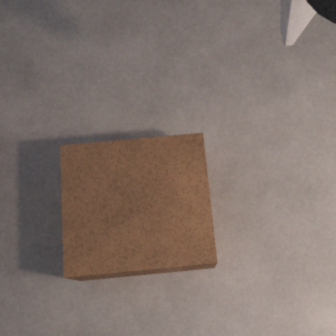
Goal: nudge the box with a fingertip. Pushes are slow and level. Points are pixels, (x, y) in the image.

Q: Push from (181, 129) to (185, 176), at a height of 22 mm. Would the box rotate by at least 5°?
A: Yes.
